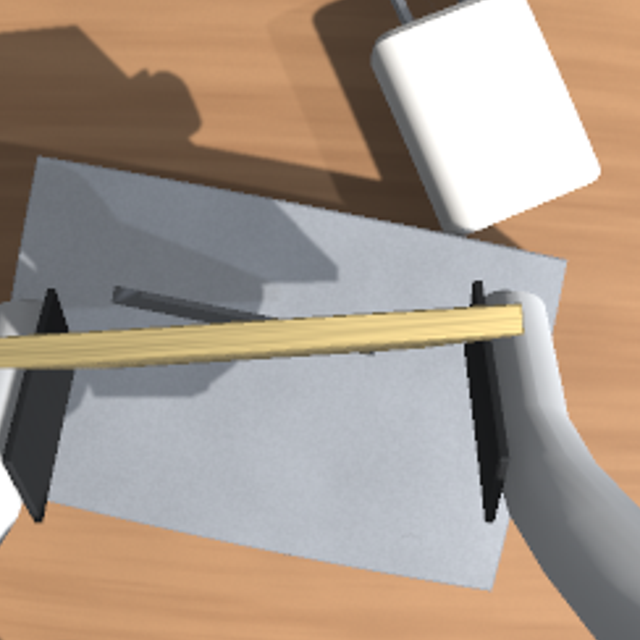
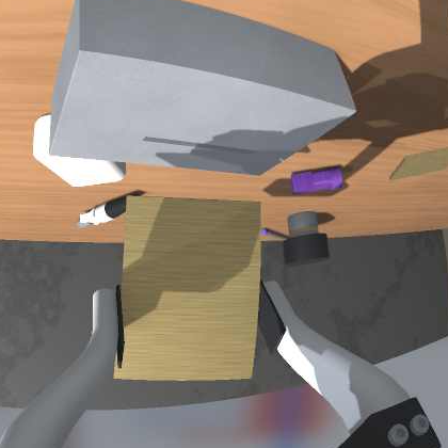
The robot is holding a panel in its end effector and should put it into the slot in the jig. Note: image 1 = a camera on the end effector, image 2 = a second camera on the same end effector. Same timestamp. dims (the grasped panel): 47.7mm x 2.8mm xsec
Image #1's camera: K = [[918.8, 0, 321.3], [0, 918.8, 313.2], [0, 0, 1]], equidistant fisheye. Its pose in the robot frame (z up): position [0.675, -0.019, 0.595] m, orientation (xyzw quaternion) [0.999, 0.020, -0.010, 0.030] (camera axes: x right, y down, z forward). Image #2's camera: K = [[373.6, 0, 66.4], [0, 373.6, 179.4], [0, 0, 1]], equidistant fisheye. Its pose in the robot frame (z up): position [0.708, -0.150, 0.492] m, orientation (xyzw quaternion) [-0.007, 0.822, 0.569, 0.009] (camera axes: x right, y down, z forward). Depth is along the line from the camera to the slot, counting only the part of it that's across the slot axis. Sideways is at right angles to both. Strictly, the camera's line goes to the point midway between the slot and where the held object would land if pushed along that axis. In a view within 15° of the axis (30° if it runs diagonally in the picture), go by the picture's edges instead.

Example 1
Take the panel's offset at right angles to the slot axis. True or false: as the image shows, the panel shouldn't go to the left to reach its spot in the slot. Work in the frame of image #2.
True

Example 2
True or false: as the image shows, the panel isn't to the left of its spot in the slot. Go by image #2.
False

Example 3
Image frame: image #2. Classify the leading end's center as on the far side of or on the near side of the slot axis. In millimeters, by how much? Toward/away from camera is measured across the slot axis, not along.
Near side, 5.0 mm

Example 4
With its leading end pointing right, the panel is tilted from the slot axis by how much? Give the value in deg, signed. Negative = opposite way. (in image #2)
6

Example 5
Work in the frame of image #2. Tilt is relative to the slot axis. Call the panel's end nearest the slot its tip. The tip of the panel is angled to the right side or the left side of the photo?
It is angled to the right side.

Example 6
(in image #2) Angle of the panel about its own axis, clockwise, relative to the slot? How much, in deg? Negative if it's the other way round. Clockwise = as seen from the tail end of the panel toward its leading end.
-15

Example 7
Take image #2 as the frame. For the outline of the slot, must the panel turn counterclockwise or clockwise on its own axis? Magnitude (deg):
Clockwise, 15°

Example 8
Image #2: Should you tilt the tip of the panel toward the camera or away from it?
away

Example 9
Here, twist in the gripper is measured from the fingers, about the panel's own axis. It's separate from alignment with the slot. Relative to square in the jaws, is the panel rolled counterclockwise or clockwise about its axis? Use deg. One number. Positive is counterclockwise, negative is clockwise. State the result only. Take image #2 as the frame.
3
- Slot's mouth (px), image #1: (242, 320)
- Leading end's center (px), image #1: (268, 349)
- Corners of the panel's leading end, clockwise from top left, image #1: (115, 350), (421, 330), (422, 348), (116, 368)
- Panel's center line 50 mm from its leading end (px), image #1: (259, 340)
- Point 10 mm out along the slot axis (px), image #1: (236, 324)
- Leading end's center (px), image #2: (195, 199)
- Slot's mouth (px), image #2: (203, 145)
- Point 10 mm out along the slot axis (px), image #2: (206, 170)
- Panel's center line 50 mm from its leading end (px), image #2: (187, 346)
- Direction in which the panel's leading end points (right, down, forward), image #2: [0.08, -0.97, 0.24]
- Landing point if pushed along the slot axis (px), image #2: (189, 141)
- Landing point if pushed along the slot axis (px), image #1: (278, 337)
